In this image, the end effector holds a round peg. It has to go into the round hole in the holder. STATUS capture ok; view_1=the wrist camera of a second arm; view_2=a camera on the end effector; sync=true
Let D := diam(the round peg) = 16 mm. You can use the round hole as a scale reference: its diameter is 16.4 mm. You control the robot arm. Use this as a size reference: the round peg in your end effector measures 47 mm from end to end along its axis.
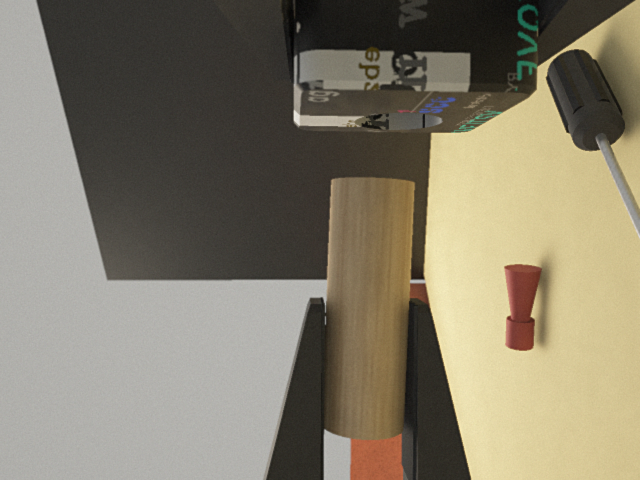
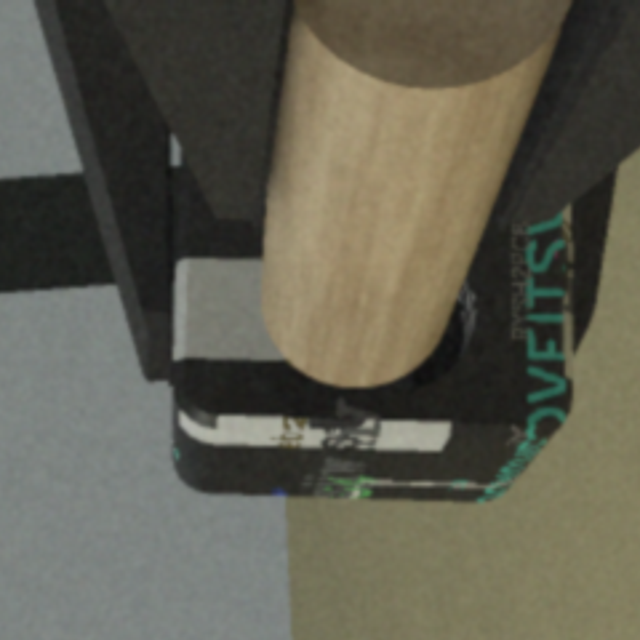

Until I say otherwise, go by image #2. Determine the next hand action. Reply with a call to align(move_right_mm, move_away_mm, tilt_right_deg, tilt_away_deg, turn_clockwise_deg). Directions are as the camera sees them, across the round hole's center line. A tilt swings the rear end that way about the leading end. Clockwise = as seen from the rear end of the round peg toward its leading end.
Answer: align(2.9, 4.6, 2, 0, 0)
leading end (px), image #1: (372, 181)
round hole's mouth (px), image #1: (398, 122)
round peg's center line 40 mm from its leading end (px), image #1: (363, 388)
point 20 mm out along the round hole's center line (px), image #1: (396, 228)
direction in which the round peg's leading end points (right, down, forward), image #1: [0.04, -1.00, -0.01]
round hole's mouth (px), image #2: (386, 308)
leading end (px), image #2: (355, 297)
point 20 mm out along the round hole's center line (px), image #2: (422, 211)
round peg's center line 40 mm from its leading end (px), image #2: (414, 28)
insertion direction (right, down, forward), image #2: [0.00, 0.17, 0.99]
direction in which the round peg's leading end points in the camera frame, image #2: [0.04, 0.17, 0.98]
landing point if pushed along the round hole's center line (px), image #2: (340, 343)
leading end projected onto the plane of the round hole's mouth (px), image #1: (373, 125)
